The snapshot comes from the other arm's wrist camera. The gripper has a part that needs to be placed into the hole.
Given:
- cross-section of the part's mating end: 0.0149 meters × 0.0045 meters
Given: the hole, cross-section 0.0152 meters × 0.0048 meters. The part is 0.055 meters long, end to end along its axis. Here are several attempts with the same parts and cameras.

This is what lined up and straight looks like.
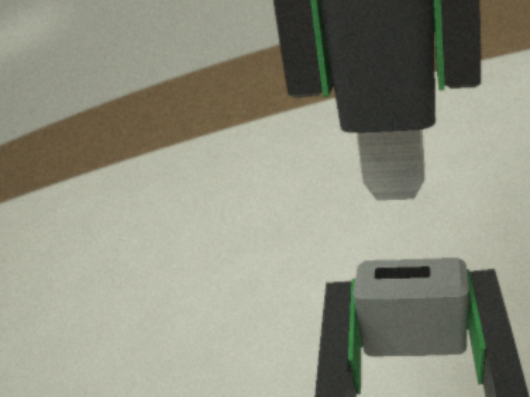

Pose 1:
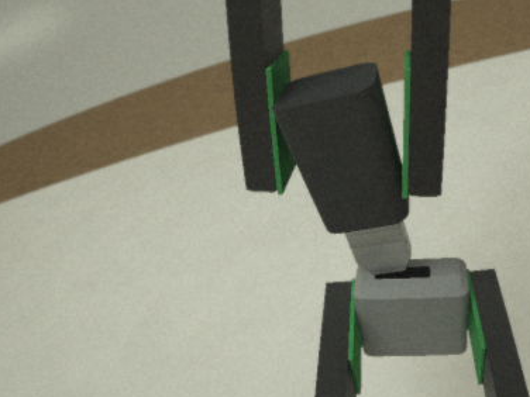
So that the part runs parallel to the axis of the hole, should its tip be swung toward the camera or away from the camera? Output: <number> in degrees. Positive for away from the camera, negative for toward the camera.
-3.3

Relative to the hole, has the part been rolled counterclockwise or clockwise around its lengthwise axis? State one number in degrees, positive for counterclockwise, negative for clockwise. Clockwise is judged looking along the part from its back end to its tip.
-0.1

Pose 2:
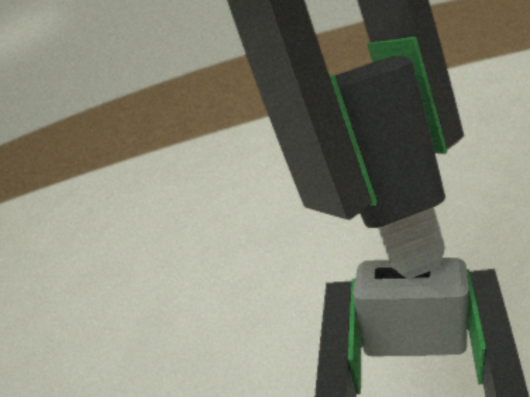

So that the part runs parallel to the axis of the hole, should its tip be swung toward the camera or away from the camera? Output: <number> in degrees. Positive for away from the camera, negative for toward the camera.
5.5

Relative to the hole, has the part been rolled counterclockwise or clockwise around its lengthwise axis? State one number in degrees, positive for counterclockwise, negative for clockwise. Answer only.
17.6

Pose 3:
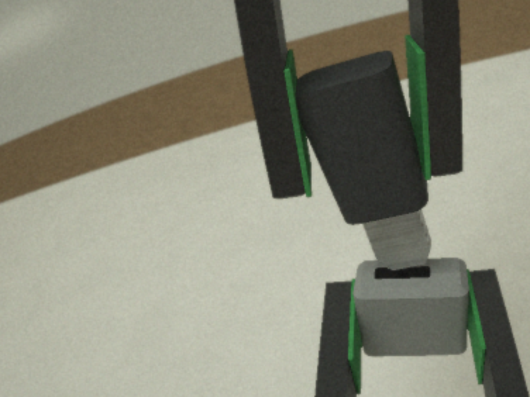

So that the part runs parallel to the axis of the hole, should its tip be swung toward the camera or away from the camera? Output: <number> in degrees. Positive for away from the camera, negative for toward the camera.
-0.1

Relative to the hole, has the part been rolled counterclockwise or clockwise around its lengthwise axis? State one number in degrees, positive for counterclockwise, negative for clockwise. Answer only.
0.7
